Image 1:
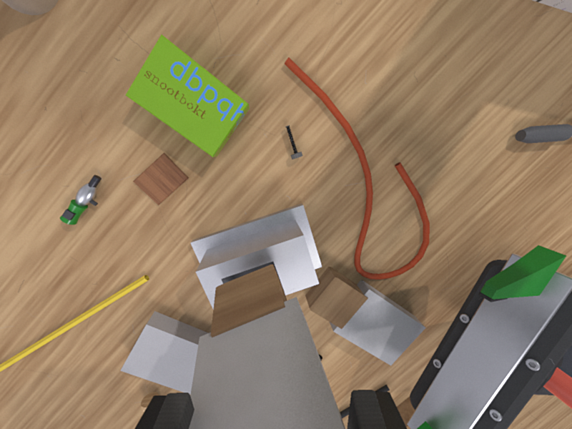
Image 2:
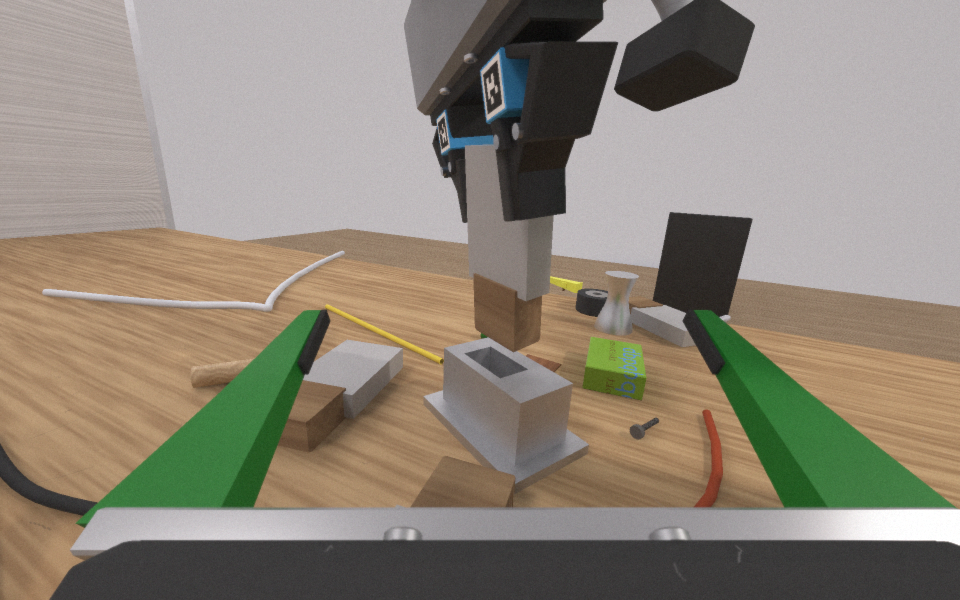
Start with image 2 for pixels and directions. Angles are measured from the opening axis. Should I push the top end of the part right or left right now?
Right
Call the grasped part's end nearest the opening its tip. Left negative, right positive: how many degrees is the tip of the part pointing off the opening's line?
3°
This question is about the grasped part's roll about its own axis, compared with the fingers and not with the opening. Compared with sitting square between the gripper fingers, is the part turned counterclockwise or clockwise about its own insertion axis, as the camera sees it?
Counterclockwise
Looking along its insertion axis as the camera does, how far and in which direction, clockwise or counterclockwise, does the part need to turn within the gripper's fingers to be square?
It needs to turn 17° clockwise in the fingers.
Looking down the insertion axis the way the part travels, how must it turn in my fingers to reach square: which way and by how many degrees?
Clockwise, 17 degrees
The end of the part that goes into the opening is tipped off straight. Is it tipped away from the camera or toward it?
away
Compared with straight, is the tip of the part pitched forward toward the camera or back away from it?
The tip is pitched back away from the camera.
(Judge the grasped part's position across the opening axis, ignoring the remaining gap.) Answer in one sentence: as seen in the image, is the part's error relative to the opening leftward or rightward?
Its error is rightward.
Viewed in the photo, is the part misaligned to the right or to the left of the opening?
Right
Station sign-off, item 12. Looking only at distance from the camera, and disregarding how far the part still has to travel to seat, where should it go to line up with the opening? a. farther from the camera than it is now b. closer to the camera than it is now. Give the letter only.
b
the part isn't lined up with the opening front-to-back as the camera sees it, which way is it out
back, away from the camera
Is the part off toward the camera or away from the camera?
away from the camera
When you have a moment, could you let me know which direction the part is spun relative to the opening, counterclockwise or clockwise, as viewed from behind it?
Counterclockwise
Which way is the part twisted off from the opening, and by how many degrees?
Counterclockwise, 2°
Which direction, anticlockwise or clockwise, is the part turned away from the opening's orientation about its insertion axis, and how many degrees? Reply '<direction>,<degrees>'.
anticlockwise,2
